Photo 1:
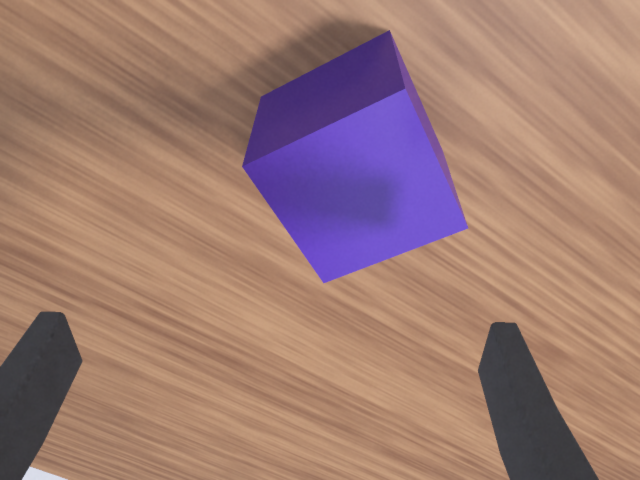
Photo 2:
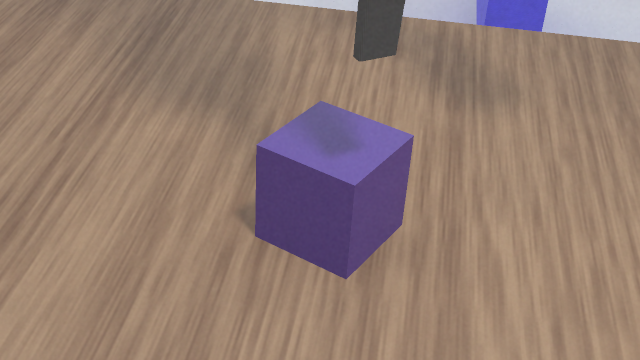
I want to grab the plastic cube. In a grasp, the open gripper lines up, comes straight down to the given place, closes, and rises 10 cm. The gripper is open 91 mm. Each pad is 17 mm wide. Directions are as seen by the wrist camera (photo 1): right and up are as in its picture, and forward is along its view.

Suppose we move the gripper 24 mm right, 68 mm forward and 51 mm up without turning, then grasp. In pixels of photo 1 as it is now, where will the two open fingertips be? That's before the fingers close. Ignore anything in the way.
[232, 154] and [495, 160]

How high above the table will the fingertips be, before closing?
20 mm

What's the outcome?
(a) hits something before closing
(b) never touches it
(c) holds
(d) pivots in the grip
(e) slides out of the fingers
c

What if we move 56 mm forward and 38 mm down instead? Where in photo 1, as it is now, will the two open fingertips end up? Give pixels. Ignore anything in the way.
[151, 423] and [431, 430]

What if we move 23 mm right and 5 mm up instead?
[177, 316] and [587, 326]

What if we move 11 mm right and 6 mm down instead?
[122, 367] and [532, 377]

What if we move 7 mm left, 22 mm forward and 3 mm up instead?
[86, 311] and [431, 319]

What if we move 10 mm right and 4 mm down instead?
[119, 358] and [529, 368]

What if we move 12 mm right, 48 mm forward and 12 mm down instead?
[180, 348] and [474, 355]
